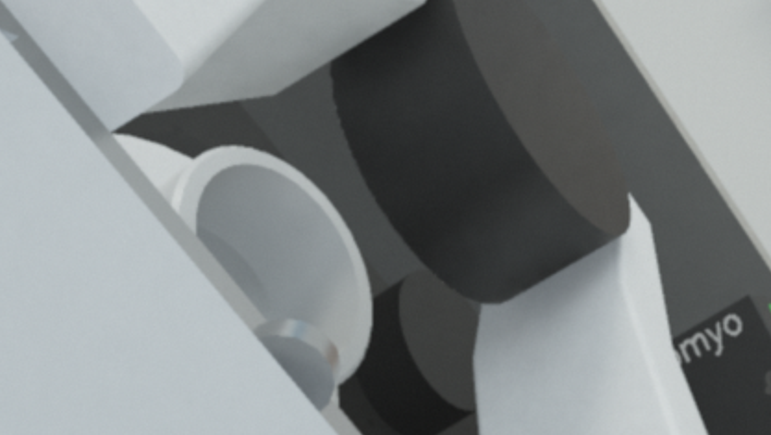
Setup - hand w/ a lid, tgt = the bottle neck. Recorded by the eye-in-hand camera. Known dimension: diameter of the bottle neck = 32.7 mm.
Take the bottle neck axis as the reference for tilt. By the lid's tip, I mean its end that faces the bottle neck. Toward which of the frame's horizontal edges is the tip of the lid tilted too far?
Toward the top edge
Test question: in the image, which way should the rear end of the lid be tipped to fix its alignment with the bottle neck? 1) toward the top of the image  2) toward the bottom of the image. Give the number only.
1
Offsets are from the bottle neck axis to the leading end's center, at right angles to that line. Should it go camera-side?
Yes.
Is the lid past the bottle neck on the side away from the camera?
Yes
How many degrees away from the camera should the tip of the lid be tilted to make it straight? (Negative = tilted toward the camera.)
4°
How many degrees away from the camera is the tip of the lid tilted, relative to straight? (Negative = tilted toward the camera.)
-4°
